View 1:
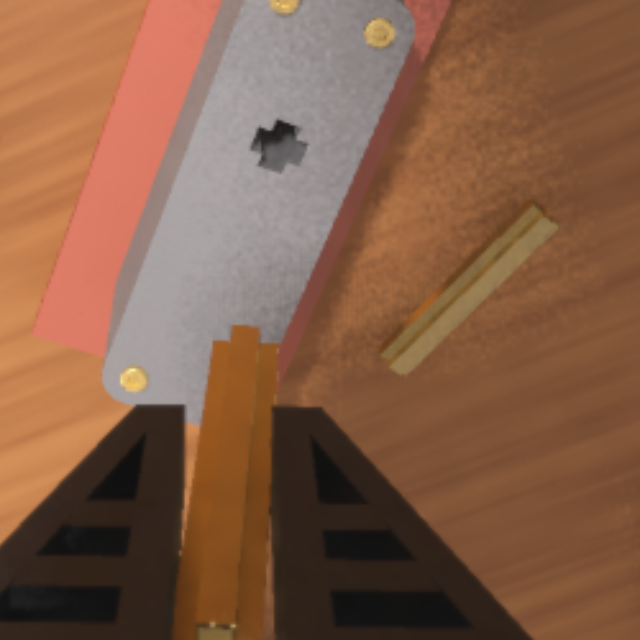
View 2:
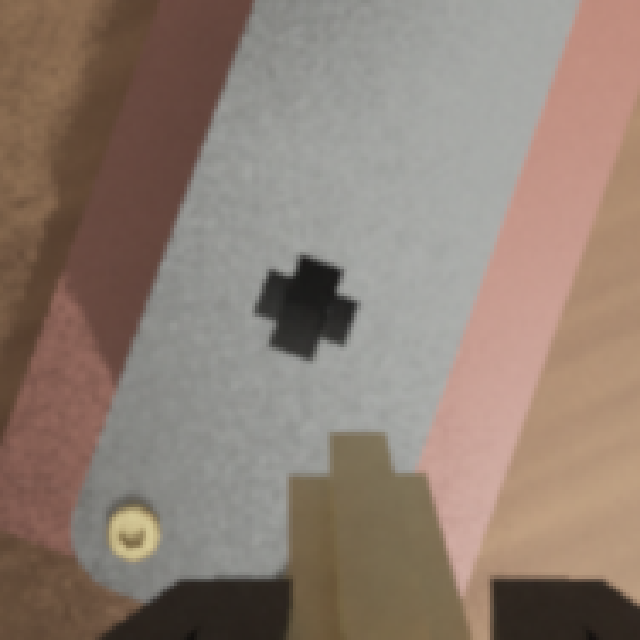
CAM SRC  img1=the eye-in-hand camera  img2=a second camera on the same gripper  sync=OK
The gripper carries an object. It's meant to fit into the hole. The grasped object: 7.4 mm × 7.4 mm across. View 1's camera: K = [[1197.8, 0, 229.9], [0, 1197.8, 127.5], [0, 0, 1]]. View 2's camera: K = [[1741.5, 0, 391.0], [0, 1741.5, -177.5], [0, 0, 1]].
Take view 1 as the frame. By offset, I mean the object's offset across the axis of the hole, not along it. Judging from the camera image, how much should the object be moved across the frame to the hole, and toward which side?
7.2 mm toward the right
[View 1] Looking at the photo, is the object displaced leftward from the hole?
Yes
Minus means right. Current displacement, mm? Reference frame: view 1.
7.2 mm
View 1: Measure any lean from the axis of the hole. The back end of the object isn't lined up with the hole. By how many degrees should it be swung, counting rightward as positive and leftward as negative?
+5°
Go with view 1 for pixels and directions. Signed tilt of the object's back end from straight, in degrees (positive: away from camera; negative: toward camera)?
+2°
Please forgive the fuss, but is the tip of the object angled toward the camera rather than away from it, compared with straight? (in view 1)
Yes
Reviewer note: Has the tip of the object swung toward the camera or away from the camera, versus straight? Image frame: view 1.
The tip has swung 2° toward the camera.
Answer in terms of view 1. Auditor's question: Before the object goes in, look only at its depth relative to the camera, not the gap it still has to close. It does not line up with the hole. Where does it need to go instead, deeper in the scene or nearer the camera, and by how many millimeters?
Nearer the camera, 2.1 mm
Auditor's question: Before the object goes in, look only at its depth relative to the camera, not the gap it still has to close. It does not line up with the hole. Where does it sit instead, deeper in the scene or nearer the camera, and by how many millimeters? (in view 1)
Deeper in the scene, 2.1 mm
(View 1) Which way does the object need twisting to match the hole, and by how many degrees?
Clockwise, 20°
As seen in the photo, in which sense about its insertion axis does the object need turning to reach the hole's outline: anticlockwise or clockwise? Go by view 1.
clockwise
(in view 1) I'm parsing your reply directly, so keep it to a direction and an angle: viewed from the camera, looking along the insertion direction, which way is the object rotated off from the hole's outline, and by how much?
counterclockwise 20°
